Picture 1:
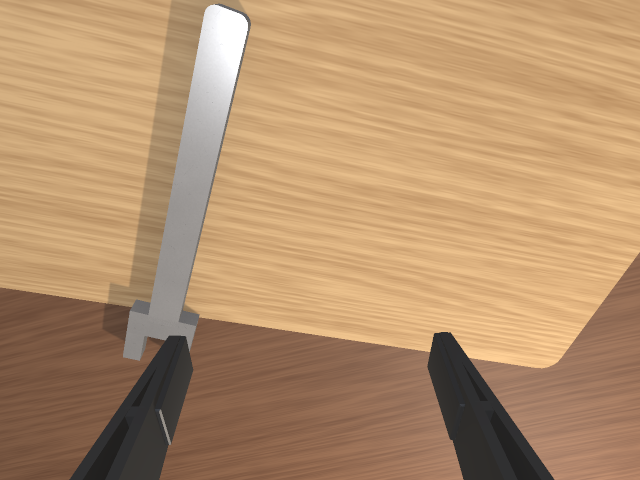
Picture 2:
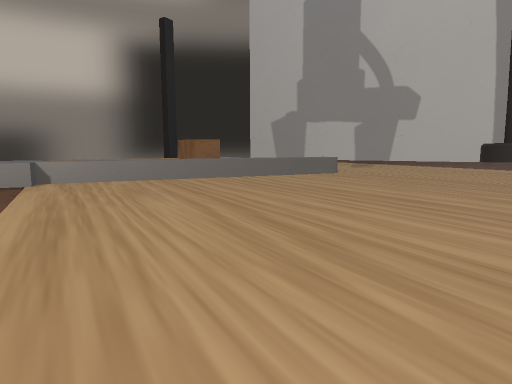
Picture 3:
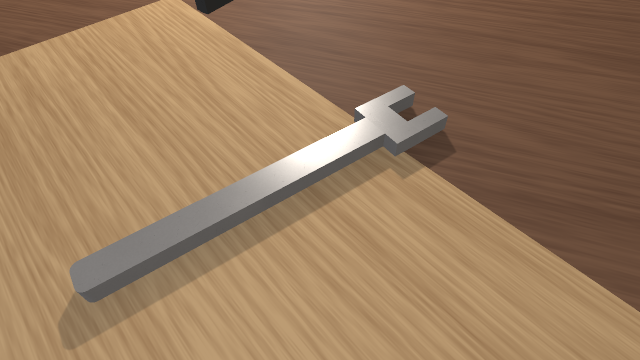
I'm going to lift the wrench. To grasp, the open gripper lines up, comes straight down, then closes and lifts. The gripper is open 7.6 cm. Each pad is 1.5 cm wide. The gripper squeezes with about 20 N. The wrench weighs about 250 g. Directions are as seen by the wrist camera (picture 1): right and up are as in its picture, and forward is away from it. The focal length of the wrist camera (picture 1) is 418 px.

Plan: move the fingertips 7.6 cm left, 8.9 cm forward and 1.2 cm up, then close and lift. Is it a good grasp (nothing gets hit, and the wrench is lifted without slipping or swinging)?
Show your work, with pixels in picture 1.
Open fingertips: [97, 284] and [242, 283]
Their height above the table: 0.2 cm
Way in: clear.
The fingers overlap it by 0.7 cm from their tips.
Width at the pads: 2.1 cm
Once gripped, the pads press on it head-on.
Weight: about 250 g
Center of mass: [181, 238], 3.1 cm horizontally from the middle of where it's gripped
The pads can hold that.
Answer: Yes.

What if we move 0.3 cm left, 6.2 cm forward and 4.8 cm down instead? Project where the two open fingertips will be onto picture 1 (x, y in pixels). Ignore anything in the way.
[226, 419] and [389, 416]

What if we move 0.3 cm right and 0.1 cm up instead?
[199, 350] and [439, 347]
